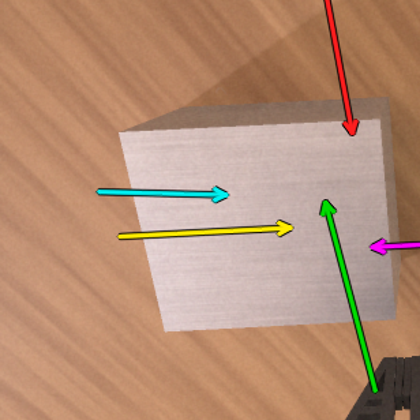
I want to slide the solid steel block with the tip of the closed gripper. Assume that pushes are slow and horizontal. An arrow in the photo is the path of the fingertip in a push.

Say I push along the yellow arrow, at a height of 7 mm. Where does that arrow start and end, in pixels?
From (120, 236) to (290, 227)

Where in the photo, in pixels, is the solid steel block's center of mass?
(283, 207)

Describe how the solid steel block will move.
It slides, and turns counterclockwise by about 20° (seen from above).
